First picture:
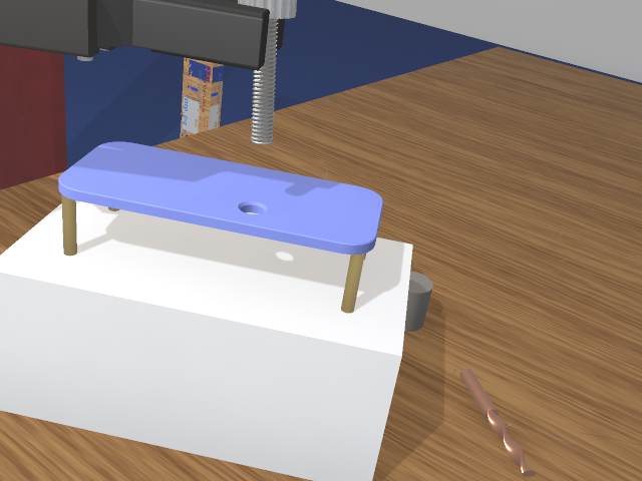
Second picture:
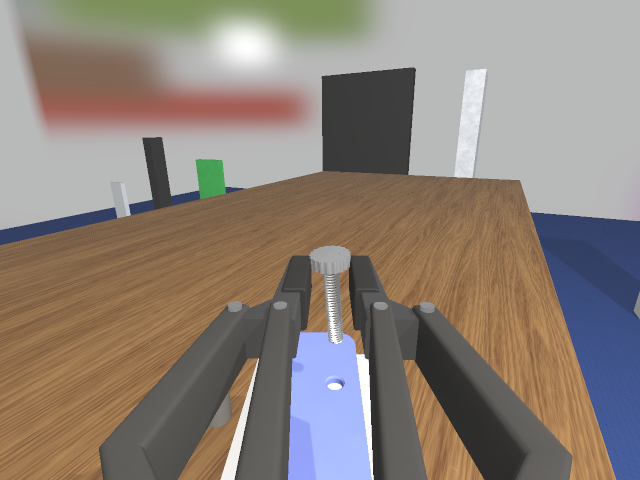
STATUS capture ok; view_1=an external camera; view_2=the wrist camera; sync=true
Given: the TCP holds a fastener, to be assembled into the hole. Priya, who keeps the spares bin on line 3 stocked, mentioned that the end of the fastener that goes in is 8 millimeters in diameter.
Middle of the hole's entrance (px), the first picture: x=252, y=207
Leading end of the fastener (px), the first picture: x=261, y=141
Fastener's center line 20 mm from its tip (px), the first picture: x=264, y=85
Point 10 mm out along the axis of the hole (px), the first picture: x=255, y=183
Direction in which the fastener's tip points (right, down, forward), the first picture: [-0.07, 0.91, 0.41]
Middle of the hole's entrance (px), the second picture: x=334, y=382
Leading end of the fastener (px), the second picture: x=335, y=339
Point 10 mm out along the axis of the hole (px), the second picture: x=334, y=367
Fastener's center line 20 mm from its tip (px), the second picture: x=333, y=306
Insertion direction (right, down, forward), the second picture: [0.01, 0.95, 0.31]
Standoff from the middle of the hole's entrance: 2.66 cm
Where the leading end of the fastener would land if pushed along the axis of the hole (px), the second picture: x=335, y=381
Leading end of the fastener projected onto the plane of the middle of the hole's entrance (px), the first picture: x=254, y=208
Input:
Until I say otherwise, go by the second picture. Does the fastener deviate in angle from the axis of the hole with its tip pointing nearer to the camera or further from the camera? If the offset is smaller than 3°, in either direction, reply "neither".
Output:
Further
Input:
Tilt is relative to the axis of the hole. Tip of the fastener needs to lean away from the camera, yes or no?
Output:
No
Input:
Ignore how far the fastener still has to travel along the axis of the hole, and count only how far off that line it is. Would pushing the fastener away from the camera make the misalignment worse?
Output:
Yes
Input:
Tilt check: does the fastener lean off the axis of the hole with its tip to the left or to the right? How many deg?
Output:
Right, 3°
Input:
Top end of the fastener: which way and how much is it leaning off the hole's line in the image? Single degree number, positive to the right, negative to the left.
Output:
-3°
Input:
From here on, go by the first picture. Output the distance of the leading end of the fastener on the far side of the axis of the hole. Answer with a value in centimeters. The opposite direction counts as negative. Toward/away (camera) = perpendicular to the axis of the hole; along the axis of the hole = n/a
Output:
-0.07
